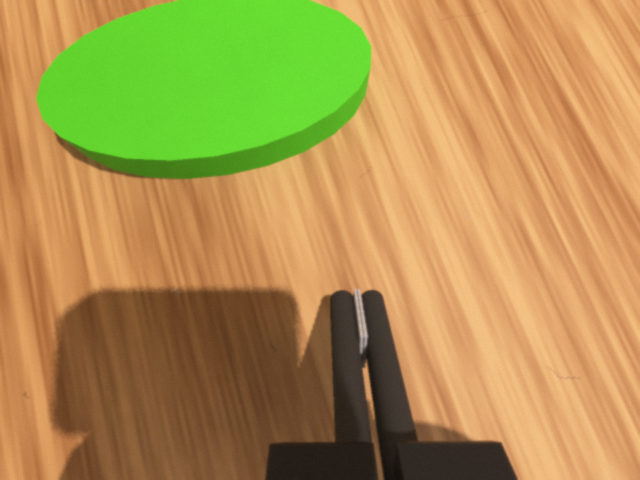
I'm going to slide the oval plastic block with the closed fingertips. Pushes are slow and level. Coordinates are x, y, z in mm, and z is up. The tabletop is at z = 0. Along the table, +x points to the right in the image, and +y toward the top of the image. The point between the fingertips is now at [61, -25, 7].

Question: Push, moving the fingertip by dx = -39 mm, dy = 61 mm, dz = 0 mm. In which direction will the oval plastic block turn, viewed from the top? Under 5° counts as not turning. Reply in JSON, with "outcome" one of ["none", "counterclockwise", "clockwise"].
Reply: {"outcome": "none"}

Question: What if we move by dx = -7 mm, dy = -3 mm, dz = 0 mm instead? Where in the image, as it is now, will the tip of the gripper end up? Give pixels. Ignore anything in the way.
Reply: [330, 313]

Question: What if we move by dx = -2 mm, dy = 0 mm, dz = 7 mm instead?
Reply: [351, 302]

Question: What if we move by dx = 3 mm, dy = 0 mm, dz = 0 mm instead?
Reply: [366, 303]

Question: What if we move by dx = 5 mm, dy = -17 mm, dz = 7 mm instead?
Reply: [380, 365]

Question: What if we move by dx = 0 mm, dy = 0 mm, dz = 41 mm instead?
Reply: [374, 290]
